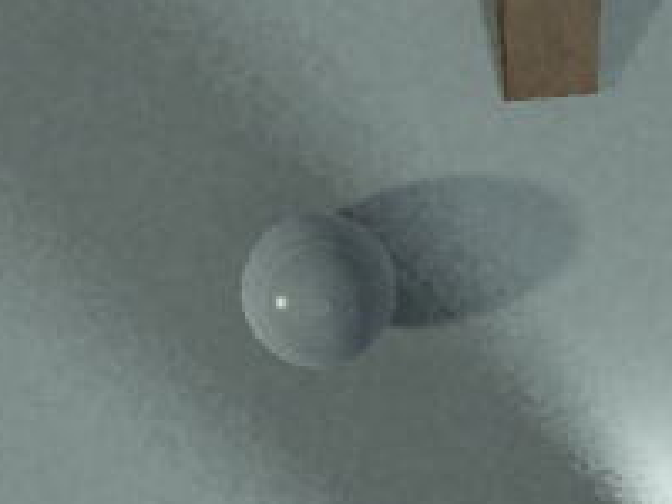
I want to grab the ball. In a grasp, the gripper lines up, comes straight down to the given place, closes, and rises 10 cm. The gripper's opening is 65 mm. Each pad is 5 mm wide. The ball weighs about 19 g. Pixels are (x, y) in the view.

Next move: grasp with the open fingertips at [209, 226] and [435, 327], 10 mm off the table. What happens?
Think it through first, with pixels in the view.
Way in: clear.
The fingers overlap it by 29 mm from their tips.
Width at the pads: 38 mm
Once gripped, the pads press on it head-on.
Weight: about 19 g
Center of mass: [318, 290], 2 mm horizontally from the middle of where it's gripped
The pads can hold that.
Answer: It's held firmly, and lifts cleanly.
